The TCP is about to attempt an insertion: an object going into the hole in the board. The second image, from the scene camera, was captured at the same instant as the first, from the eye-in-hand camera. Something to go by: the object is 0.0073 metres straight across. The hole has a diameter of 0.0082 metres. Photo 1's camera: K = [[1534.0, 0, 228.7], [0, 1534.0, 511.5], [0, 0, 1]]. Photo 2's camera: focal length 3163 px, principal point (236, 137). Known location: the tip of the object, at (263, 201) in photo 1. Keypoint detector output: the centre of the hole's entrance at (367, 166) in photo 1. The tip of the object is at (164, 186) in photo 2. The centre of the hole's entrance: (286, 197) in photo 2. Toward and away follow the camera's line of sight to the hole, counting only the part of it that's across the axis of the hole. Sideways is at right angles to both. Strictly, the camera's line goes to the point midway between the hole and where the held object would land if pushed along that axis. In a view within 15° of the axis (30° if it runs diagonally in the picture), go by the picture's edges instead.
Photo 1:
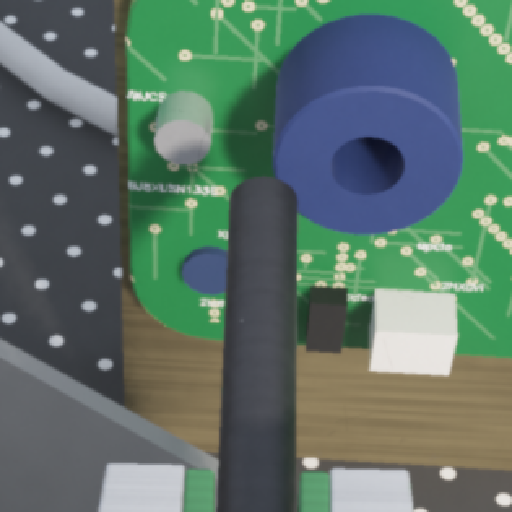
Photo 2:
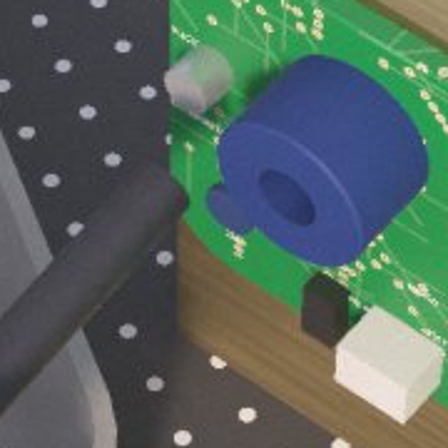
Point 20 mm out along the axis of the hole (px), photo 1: (369, 294)
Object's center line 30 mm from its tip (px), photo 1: (258, 428)
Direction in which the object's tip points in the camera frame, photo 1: [0.03, -0.84, 0.55]
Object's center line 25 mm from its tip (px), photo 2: (25, 339)
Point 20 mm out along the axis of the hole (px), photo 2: (175, 310)
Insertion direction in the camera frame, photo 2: [0.62, -0.61, 0.50]
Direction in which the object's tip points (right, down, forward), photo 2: [0.60, -0.66, 0.45]
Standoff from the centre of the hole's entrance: 8.0 mm
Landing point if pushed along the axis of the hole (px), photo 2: (208, 143)
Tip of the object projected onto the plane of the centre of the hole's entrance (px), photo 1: (266, 152)

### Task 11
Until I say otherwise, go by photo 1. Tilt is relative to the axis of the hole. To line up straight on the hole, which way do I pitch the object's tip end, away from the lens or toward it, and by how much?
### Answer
Away from the lens, 4.1°

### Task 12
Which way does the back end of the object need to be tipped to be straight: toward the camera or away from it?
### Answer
The back end needs to be tipped toward the camera.

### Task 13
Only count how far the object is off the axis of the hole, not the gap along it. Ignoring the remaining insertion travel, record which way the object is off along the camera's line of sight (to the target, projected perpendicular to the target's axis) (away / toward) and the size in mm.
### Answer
Toward, 1.8 mm

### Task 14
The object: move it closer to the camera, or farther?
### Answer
Farther

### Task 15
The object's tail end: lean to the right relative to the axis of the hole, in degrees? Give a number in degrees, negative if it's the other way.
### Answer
0.9

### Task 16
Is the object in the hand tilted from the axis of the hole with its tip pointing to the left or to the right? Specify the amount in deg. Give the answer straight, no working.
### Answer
Left, 0.9 degrees
